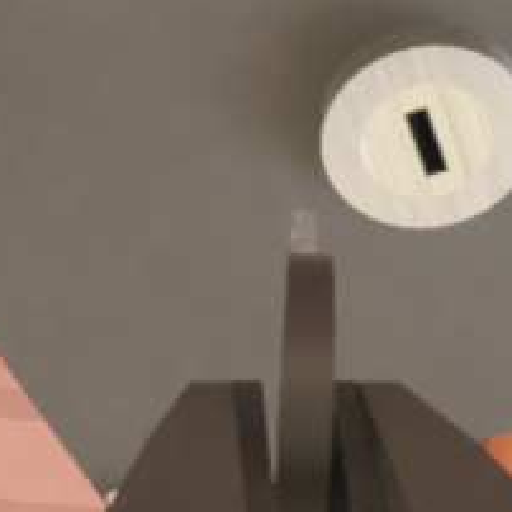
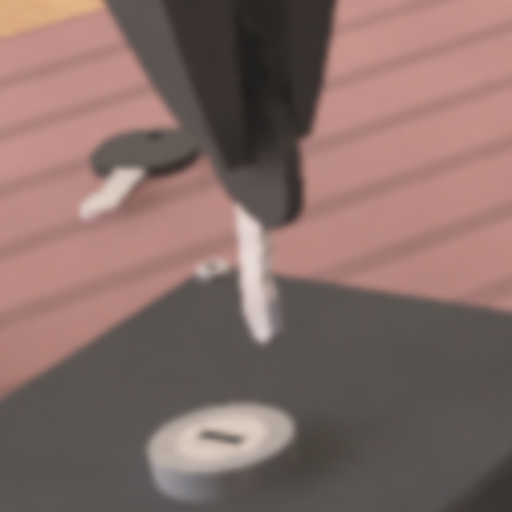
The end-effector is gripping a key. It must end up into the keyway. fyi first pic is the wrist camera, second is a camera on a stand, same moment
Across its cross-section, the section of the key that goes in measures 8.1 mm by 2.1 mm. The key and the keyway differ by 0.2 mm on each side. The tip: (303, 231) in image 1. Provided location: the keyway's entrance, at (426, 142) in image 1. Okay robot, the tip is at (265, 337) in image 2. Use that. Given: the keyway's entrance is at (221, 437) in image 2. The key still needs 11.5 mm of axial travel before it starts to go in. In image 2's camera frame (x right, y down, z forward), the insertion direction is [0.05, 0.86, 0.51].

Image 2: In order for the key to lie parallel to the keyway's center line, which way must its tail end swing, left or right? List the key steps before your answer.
Tip at (265, 337)
30 mm back along its center line: (253, 175)
If it were straight, that would be at (231, 161)
The difference has a component of 18.8 px right
At about 6.72 px/mm, that's 18.8 / 6.72 = 2.8 mm
Its tail end leans asin(2.8 / 30) = 5° that way, so its tip points left
=> left
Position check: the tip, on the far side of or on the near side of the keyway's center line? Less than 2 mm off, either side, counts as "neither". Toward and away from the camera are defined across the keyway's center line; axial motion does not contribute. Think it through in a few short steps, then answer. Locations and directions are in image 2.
Image 2: tip at (265, 337), keyway at (221, 437)
Image 1: tip at (303, 231), keyway at (426, 142)
Let g be the gap along the axis, d the offset away from image 2's camera, and s the offset to the right in image 2
s ≈ 9.6 mm
In image 2 it looks 14.4 mm out along the axis: 0.9 g + 0.44 d - 0.01 s = 14.4
In image 1 it looks -13.4 mm across the axis (right is positive): -0.65 d - 0.76 s = -13.4
Solving: g = 11.5 mm, d = 9.4 mm
=> far side
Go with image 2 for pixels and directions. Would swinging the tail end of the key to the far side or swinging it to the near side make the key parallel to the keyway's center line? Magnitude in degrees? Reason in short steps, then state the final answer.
If it were straight, the key would be seen about 66° from end-on
It's seen about 55° from end-on
Its tail end leans 66 - 55 = 11° to the near side, so its tip points to the far side
=> far side, 11°
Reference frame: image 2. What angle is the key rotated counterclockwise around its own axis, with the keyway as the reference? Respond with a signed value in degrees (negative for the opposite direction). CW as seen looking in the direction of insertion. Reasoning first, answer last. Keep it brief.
Across its tip, its midline runs from (259, 339) to (271, 335)
Matched to the keyway, that would run from (261, 340) to (269, 334)
So it's rolled about 24° clockwise
=> -24
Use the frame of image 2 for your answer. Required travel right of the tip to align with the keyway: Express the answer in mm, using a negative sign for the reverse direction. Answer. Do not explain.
-9.6
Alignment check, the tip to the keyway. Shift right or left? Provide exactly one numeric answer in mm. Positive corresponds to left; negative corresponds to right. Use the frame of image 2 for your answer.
+9.6
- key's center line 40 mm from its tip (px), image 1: (298, 472)
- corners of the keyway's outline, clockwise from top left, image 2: (194, 437), (204, 430), (248, 438), (238, 445)
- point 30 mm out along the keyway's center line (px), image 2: (186, 263)
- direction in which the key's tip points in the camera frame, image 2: [-0.09, 0.77, 0.63]
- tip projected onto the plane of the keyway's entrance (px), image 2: (277, 402)
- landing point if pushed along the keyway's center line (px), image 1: (305, 171)
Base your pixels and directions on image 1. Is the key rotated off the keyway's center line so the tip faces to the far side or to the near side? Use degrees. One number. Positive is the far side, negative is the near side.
+12
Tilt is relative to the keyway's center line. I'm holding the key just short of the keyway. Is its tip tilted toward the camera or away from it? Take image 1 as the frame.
Away from the camera.
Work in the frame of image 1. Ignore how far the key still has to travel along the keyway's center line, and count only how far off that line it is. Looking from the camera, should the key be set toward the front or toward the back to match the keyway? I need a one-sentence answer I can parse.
It should be set toward the front.
